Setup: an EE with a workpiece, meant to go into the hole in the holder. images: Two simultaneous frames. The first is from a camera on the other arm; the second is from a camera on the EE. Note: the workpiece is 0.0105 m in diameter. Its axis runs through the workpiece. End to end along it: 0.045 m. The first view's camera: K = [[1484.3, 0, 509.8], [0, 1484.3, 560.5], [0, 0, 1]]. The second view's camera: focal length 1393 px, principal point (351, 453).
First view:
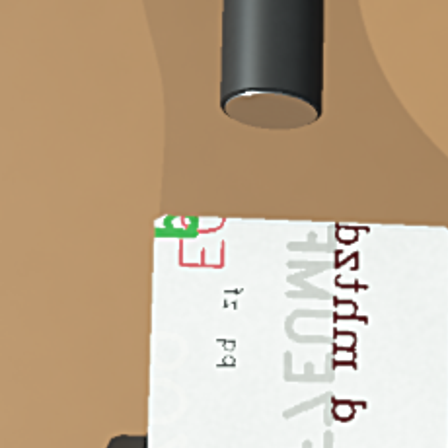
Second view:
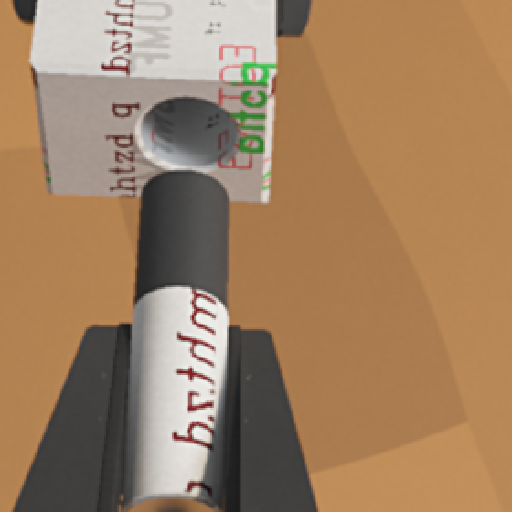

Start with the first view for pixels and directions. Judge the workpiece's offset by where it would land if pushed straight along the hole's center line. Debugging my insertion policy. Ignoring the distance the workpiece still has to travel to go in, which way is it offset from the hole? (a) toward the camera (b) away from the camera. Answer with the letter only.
a

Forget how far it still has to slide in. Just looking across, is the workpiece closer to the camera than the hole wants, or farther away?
closer
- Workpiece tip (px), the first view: (271, 112)
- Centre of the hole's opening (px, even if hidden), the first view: (269, 248)
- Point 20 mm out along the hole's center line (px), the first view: (273, 65)
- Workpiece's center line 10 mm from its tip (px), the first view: (273, 19)
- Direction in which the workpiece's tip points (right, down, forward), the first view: [-0.01, 1.00, -0.10]
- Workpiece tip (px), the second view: (185, 197)
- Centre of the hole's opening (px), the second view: (188, 136)
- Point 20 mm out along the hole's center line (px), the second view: (184, 258)
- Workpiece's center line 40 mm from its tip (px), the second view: (173, 487)
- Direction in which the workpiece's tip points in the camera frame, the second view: [-0.03, -0.84, 0.54]
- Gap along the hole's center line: 13.5 mm
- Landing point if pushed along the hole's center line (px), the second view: (188, 116)
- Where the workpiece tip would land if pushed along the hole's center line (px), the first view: (268, 238)
